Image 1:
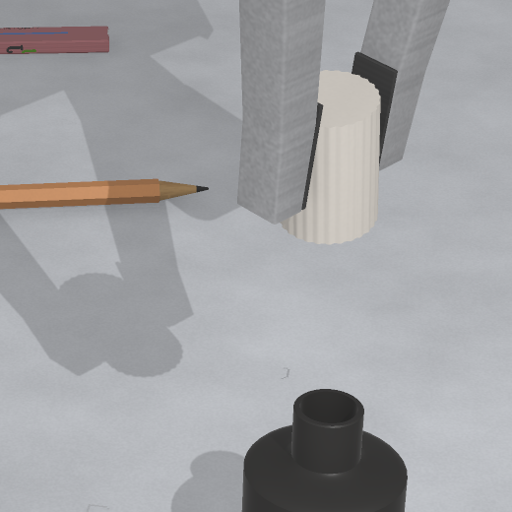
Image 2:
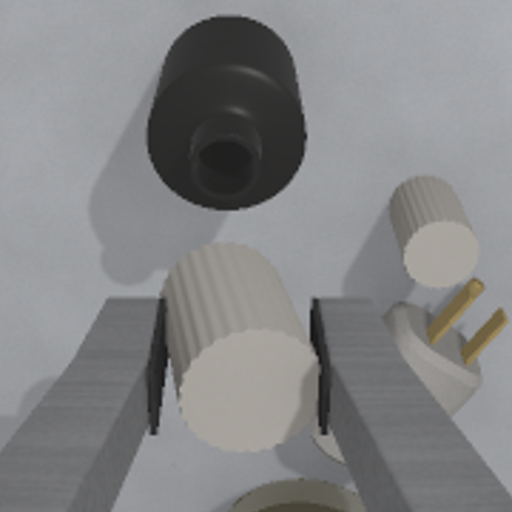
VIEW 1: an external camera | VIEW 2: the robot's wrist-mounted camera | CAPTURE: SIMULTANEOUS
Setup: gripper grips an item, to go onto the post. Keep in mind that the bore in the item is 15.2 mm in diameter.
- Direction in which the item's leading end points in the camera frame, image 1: [0.10, 0.79, 0.60]
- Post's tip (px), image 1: (328, 407)
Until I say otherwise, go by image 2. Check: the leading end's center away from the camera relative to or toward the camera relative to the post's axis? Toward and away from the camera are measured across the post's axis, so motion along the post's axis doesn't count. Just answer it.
Away
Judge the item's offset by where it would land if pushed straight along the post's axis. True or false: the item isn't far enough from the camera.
False
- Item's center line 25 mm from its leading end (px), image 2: (249, 384)
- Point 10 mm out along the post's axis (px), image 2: (224, 189)
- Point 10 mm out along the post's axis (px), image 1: (331, 365)
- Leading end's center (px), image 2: (221, 298)
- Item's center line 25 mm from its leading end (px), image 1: (327, 107)
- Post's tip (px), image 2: (225, 167)
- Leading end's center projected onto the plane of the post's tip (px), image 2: (225, 182)
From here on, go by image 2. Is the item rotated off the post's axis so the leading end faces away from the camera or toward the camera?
Away
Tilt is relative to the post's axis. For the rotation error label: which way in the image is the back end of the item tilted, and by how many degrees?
Right, 10°
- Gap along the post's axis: 43.7 mm
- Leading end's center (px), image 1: (327, 213)
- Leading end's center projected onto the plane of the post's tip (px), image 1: (316, 401)
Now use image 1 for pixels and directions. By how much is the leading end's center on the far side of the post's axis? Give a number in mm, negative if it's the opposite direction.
1.8
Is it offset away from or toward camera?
Away
